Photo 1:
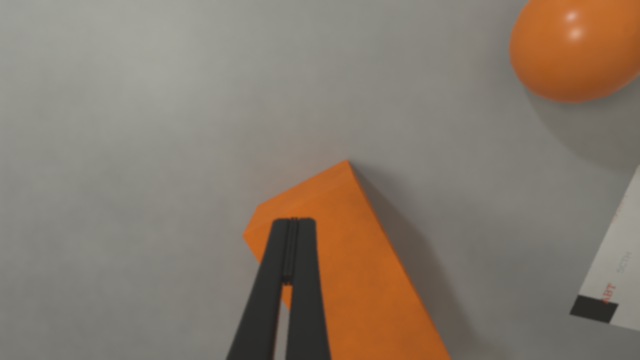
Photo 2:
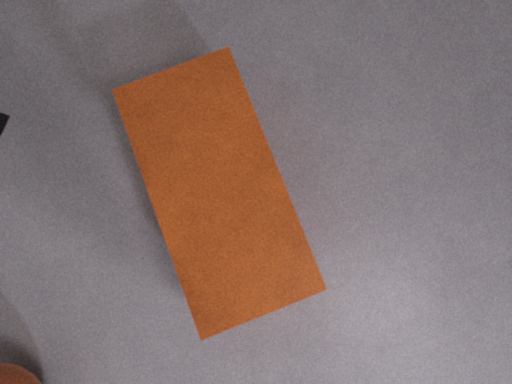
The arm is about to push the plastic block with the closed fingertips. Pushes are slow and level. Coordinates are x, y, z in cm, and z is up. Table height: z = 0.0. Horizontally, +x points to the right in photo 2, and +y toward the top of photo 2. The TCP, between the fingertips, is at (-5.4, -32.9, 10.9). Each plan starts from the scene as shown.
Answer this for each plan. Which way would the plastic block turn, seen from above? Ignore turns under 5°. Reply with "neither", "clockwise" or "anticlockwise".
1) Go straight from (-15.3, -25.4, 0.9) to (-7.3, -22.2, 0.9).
clockwise
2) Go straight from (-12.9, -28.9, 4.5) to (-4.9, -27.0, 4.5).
anticlockwise
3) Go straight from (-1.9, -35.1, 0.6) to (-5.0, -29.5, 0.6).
neither
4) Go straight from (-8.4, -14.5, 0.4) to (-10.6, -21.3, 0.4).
anticlockwise
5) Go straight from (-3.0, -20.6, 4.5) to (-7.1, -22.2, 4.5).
anticlockwise
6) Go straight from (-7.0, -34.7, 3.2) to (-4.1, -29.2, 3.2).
anticlockwise
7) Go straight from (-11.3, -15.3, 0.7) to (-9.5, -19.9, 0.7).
neither
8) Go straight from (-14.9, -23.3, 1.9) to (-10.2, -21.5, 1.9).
clockwise
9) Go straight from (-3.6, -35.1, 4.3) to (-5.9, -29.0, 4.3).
neither
